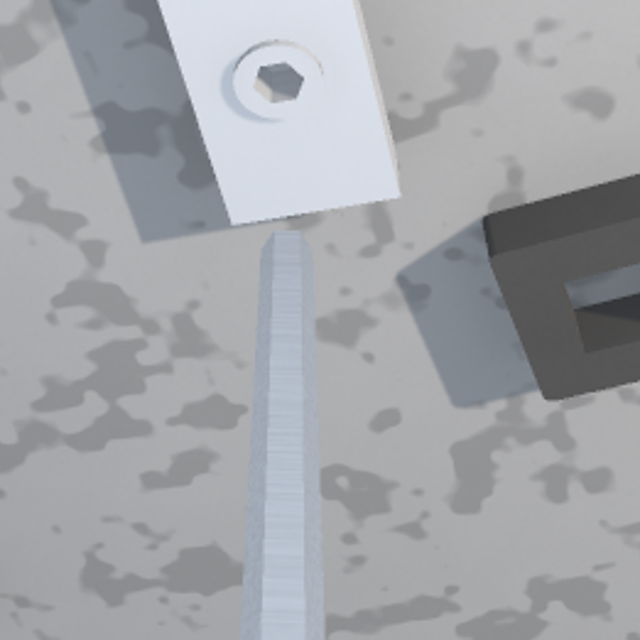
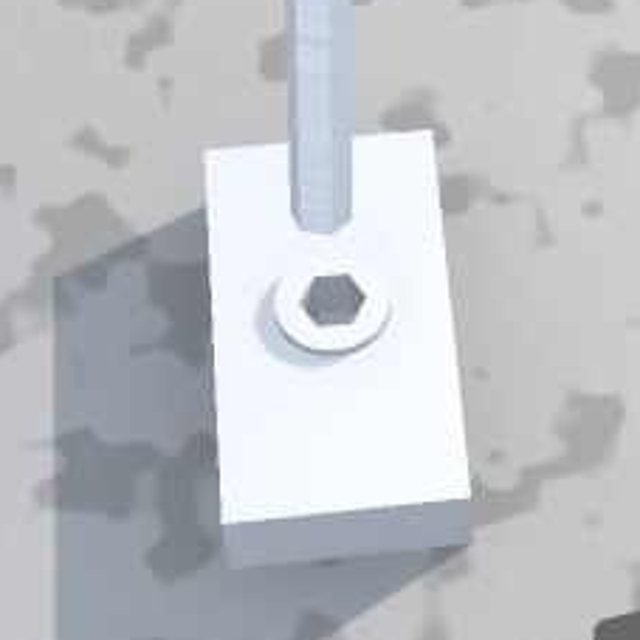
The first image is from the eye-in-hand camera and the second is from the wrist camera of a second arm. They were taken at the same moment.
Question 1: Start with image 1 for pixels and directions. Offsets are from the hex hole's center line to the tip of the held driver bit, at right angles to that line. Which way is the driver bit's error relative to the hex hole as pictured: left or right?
Right

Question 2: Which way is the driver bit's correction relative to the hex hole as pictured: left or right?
Left

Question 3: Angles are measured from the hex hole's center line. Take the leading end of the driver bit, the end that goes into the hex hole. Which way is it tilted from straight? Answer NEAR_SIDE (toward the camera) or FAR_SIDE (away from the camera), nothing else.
FAR_SIDE

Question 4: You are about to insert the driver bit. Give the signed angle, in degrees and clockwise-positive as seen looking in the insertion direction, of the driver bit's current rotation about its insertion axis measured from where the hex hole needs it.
+14.4°

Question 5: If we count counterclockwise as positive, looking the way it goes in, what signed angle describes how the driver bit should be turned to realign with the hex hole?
14.4°

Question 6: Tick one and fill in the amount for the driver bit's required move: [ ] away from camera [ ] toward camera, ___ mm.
Toward camera, 5.5 mm

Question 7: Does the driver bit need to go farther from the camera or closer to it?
Closer to the camera, by 5.5 mm.
